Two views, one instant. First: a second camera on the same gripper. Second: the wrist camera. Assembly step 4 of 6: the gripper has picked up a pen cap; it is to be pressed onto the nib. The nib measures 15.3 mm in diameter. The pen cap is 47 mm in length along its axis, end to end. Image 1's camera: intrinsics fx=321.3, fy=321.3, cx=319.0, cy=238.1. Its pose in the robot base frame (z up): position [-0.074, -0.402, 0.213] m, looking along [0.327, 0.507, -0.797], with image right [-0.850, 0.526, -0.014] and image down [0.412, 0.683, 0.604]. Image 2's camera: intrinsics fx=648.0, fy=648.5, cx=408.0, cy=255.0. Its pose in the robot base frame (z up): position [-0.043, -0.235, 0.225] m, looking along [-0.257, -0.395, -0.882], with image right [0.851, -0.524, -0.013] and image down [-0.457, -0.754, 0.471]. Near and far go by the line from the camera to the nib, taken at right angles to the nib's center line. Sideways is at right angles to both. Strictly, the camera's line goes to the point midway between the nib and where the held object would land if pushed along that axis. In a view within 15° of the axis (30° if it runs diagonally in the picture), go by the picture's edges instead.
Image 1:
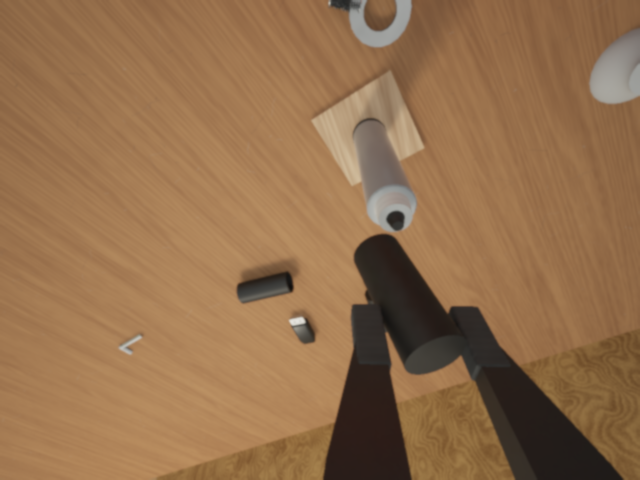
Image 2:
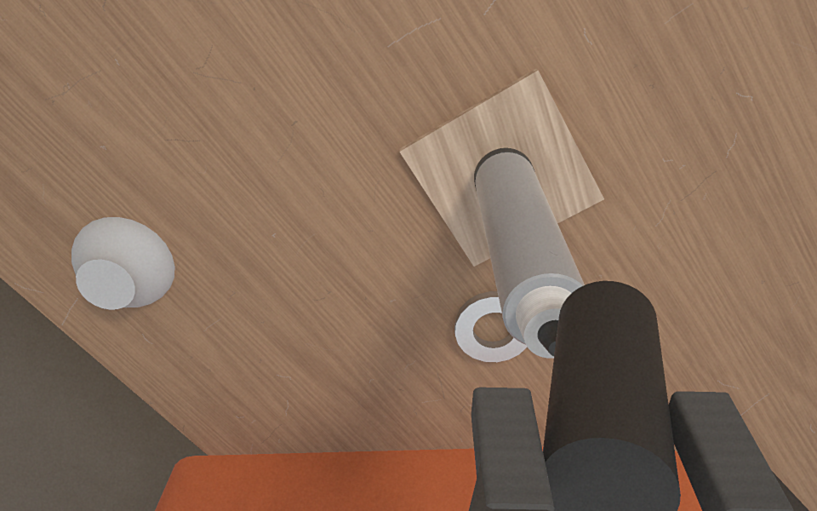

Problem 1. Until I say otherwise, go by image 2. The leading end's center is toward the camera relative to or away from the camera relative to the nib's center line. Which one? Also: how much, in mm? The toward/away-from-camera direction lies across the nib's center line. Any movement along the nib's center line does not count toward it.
5.9 mm toward
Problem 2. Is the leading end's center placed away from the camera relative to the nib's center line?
no
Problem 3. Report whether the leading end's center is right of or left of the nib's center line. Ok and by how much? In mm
11.4 mm right
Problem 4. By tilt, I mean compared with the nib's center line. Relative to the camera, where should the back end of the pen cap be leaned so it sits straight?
Away from the camera
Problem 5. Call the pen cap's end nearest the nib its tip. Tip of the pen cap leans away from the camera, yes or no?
Yes
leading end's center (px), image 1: [376, 252]
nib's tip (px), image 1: [398, 226]
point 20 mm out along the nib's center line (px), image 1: [408, 259]
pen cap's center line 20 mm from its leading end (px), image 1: [396, 288]
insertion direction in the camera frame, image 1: [0.01, -0.60, 0.80]
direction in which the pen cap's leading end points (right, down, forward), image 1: [-0.24, -0.61, 0.76]
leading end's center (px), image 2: [606, 321]
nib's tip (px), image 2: [558, 348]
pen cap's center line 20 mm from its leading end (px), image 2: [607, 379]
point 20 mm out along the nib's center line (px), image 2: [578, 410]
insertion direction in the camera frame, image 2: [0.01, -0.47, 0.88]
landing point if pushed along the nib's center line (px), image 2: [602, 310]
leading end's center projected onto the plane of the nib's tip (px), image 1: [374, 246]
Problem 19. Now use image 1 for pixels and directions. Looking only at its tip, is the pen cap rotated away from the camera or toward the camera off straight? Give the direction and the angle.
Toward the camera, 6°
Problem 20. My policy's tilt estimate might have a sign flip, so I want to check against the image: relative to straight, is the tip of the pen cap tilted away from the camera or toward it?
The tip is tilted toward the camera.
